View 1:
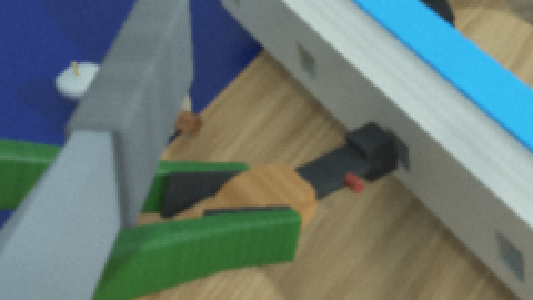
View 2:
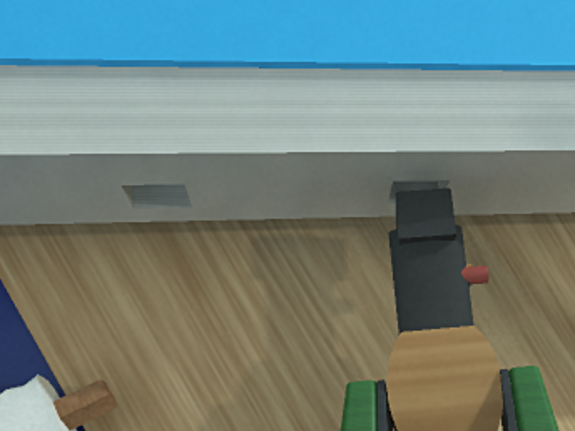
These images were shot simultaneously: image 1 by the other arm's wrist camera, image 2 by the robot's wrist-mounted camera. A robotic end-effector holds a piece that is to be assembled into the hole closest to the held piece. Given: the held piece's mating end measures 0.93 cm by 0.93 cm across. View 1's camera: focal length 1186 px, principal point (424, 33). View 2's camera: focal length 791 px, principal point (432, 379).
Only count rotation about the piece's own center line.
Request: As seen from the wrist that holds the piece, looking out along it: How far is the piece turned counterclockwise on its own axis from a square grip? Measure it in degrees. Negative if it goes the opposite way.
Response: -5
